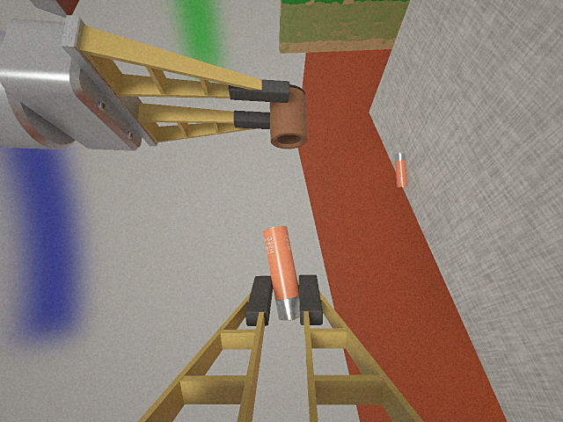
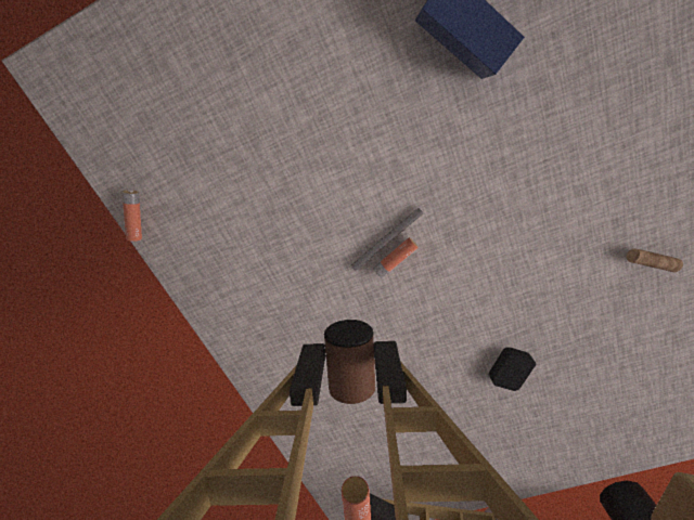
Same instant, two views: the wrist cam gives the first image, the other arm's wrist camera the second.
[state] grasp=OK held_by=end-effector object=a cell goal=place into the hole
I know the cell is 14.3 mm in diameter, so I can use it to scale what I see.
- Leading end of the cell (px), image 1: (274, 228)
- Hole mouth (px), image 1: (288, 141)
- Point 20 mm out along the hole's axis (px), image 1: (289, 172)
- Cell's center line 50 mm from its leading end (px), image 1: (291, 317)
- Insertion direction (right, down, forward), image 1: [-0.02, -0.98, 0.20]
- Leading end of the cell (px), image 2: (355, 489)
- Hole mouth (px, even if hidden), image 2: (352, 388)
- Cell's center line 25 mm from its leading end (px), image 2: (357, 516)
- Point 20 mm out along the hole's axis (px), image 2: (354, 421)
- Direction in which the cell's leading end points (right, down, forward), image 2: [-0.07, -0.89, -0.45]
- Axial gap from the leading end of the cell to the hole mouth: 54.2 mm
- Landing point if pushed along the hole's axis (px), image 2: (349, 402)
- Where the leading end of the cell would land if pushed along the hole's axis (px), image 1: (273, 142)
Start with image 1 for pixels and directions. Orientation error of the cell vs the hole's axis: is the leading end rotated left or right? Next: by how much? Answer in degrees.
Left, 9 degrees
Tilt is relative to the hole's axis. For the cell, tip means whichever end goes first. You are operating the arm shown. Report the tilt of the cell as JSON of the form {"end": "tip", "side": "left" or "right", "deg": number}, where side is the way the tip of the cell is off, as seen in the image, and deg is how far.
{"end": "tip", "side": "left", "deg": 9}
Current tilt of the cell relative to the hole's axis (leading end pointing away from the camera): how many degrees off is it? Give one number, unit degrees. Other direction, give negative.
0
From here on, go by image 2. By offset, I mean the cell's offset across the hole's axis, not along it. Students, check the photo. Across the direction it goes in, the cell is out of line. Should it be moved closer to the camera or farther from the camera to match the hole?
Farther
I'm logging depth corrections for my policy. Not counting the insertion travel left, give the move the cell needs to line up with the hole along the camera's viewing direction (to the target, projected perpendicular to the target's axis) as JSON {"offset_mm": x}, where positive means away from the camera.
{"offset_mm": 9.6}
